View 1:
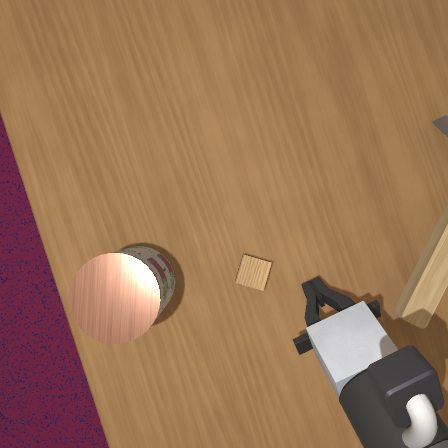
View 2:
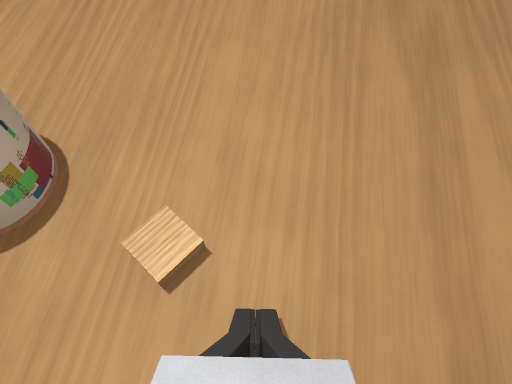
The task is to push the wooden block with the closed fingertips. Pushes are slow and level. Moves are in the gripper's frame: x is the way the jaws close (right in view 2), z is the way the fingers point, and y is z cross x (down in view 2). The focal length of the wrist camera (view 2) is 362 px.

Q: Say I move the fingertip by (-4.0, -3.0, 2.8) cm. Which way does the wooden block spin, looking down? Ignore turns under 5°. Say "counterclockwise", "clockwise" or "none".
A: counterclockwise
